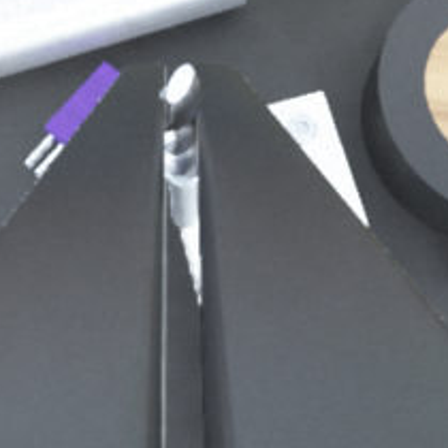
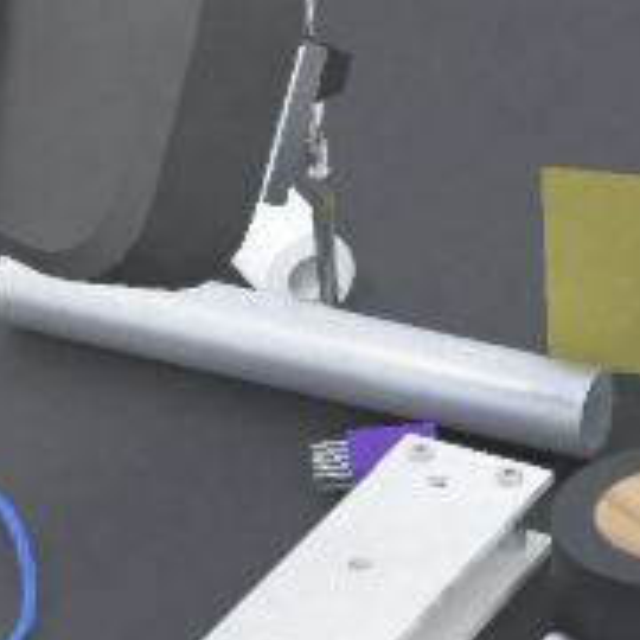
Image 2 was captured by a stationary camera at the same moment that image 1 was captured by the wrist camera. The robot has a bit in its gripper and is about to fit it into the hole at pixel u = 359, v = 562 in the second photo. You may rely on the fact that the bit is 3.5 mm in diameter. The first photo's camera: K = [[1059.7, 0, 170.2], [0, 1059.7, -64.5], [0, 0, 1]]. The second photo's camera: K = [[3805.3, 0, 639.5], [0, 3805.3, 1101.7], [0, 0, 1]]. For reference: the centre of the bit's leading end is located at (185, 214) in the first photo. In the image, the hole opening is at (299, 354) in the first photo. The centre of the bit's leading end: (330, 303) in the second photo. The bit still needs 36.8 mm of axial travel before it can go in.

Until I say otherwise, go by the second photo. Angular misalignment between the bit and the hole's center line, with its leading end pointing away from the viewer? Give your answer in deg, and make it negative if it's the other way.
0
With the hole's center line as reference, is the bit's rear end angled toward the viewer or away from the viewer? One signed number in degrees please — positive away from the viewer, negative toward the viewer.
0
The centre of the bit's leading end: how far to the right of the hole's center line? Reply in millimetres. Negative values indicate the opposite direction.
-1.5
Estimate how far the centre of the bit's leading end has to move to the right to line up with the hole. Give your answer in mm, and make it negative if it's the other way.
1.5
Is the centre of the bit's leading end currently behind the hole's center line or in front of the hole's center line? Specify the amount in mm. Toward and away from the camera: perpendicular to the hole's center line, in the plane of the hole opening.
Behind, 22.0 mm
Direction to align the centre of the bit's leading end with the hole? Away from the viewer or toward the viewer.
Toward
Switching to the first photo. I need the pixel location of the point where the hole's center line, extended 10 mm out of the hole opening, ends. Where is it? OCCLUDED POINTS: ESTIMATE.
(306, 348)
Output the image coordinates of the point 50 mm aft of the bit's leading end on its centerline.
(180, 99)
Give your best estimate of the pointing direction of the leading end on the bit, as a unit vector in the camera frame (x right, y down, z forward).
[0.02, 0.43, 0.90]
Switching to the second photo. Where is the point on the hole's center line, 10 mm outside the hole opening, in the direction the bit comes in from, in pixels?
(355, 512)
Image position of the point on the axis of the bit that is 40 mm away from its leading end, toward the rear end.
(310, 81)
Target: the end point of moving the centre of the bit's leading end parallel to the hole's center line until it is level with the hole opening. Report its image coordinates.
(345, 490)
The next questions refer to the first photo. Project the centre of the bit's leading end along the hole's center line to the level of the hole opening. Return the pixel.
(185, 260)
